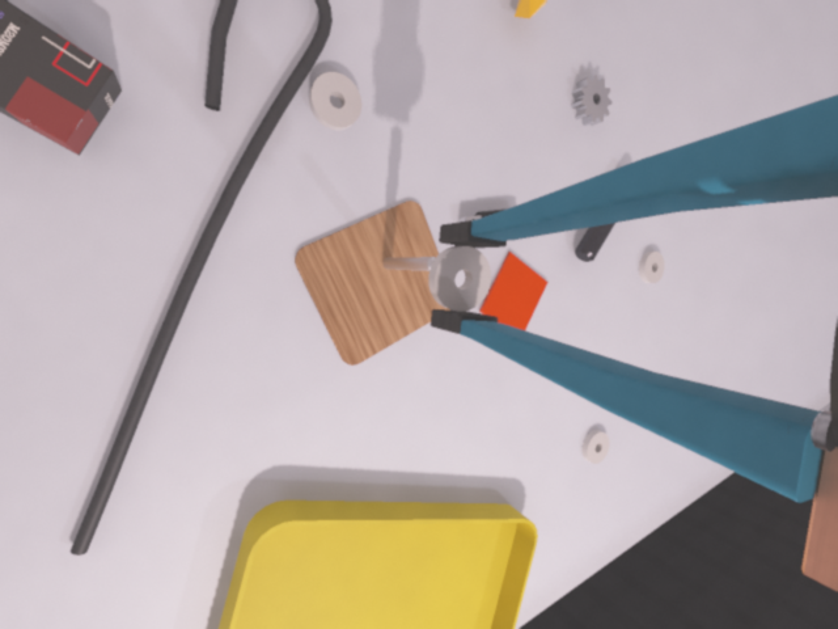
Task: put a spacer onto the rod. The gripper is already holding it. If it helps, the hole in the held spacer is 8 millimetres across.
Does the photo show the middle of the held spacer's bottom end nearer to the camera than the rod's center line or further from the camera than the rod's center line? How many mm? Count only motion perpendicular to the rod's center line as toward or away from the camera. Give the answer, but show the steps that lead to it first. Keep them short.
Leading end at (456, 277), rod at (435, 264)
Gap along the axis ≈ 21.2 mm
Pushed straight on, it lands at (431, 276)
Its miss has a component of 3.5 px nearer to the camera
Scale that way ≈ 1.91 px/mm
Offset = 3.5 / 1.91 = 1.8 mm
So: 1.8 mm nearer
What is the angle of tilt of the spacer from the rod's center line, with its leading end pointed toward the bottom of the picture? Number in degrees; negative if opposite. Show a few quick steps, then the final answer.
Leading end at (456, 277)
10 mm back along its center line: (469, 281)
If it were straight, that would be at (470, 278)
The difference has a component of 2.4 px toward the bottom of the picture
At about 2.58 px/mm, that's 2.4 / 2.58 = 0.9 mm
Its back end leans asin(0.9 / 10) = 5° that way, so its leading end points toward the top of the picture
So: -5
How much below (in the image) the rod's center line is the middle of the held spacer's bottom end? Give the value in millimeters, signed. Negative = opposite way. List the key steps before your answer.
Leading end at (456, 277), rod at (435, 264)
Gap along the axis ≈ 21.2 mm
Pushed straight on, it lands at (431, 276)
Its miss has a component of 12.2 px toward the bottom of the picture
Scale that way ≈ 2.22 px/mm
Offset = 12.2 / 2.22 = 5.5 mm
So: 5.5
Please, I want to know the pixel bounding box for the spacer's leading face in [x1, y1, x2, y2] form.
[428, 245, 483, 309]
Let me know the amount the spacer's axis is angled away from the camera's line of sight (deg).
31
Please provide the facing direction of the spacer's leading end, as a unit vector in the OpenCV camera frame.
[-0.43, -0.20, 0.88]
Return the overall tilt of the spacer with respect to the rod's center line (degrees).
6
